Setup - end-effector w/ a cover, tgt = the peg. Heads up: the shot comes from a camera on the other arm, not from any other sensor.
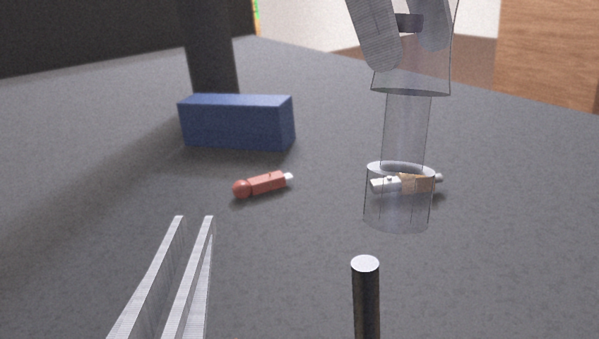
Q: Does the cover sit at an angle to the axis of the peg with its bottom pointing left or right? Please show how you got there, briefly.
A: Bottom at [394, 222]
50 mm back along its center line: [417, 19]
If it were straight, that would be at [394, 21]
The difference has a component of 25.9 px right
At about 4.63 px/mm, that's 25.9 / 4.63 = 5.6 mm
Its rear end leans asin(5.6 / 50) = 6° that way, so its bottom points left
=> Left
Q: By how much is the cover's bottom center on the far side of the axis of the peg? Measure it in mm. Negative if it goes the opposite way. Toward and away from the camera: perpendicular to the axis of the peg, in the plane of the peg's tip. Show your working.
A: Bottom at [394, 222], peg at [364, 263]
Gap along the axis ≈ 15.7 mm
Pushed straight on, it lands at [394, 271]
Its miss has a component of 7.3 px to the near side
Scale that way ≈ 2.24 px/mm
Offset = 7.3 / 2.24 = 3.3 mm
=> -3.3
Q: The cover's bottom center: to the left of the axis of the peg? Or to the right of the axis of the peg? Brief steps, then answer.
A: Bottom at [394, 222], peg at [364, 263]
Gap along the axis ≈ 15.7 mm
Pushed straight on, it lands at [394, 271]
Its miss has a component of 29.7 px right
Scale that way ≈ 3.65 px/mm
Offset = 29.7 / 3.65 = 8.1 mm
=> Right
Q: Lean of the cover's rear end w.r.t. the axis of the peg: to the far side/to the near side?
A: Far side
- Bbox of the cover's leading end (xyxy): [362, 210, 427, 235]
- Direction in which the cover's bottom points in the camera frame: [-0.05, 0.96, 0.26]
